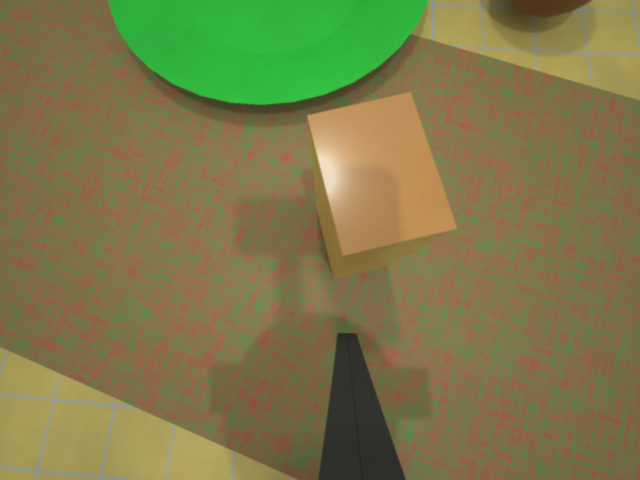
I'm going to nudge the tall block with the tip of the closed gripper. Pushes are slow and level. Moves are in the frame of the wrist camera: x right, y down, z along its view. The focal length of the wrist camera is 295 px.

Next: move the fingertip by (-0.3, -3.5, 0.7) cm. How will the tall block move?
It slides, and turns clockwise by about 10° (seen from above).

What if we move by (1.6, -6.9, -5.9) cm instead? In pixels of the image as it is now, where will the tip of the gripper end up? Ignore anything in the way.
(421, 165)

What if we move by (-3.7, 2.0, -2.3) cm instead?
(261, 405)

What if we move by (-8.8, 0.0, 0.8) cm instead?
(174, 333)
